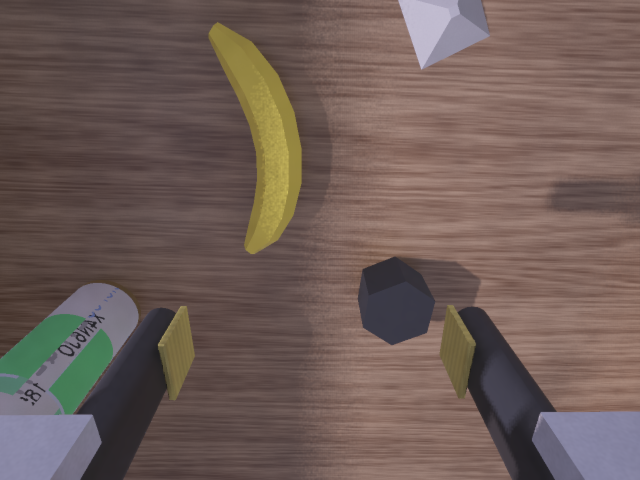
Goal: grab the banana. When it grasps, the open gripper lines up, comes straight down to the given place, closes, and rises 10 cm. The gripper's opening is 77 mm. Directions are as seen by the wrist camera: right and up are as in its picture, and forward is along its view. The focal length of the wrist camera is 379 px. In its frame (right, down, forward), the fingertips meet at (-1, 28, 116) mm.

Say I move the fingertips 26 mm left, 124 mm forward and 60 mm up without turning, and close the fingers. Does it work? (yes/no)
no

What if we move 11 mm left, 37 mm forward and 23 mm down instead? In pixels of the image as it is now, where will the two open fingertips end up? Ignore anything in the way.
(196, 367) and (386, 366)

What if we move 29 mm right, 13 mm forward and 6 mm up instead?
(289, 304) and (514, 303)

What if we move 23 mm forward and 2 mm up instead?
(212, 311) and (422, 310)
